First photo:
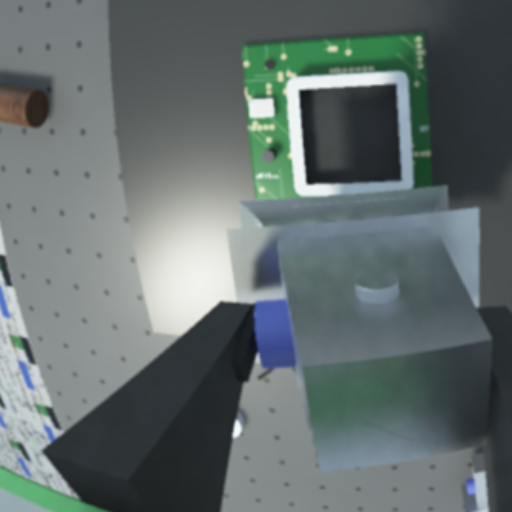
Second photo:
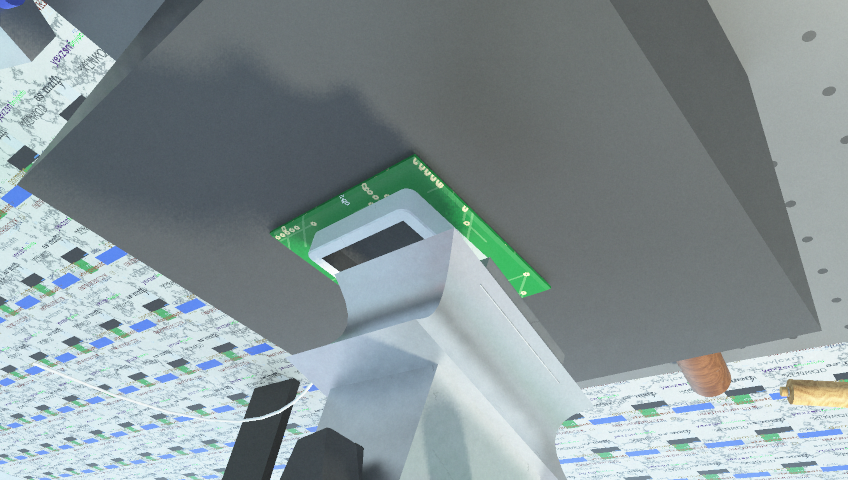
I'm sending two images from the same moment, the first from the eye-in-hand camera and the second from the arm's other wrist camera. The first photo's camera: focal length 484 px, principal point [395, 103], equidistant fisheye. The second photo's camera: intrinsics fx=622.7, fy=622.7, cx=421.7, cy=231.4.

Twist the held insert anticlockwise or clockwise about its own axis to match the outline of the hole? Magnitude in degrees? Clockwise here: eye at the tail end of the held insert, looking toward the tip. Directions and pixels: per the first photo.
1° anticlockwise
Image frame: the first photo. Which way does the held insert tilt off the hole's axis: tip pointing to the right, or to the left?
Left
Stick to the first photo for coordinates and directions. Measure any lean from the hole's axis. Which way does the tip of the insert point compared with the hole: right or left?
Left
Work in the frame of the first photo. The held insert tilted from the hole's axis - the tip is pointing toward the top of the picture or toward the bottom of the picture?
Down
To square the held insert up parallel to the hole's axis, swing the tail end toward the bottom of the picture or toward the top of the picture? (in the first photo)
Down
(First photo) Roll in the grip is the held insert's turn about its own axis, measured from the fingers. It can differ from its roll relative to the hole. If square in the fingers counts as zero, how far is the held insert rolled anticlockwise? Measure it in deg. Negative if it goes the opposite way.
2
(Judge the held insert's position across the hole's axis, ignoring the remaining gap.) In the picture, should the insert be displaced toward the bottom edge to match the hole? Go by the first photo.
No
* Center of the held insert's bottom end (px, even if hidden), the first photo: [346, 246]
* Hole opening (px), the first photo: [350, 135]
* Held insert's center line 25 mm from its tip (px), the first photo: [357, 281]
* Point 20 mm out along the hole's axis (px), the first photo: [343, 146]
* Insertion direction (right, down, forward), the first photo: [0.00, -0.08, 1.00]
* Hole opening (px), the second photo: [399, 271]
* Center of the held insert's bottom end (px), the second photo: [472, 319]
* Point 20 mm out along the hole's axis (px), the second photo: [385, 332]
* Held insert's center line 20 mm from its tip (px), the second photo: [448, 389]
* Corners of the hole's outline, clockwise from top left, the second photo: [321, 258], [403, 220], [477, 285], [395, 313]
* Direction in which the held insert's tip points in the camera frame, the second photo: [0.30, -0.63, 0.71]
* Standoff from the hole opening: 24 mm
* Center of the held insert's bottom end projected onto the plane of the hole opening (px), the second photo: [482, 241]
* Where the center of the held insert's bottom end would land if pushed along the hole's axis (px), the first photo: [353, 220]
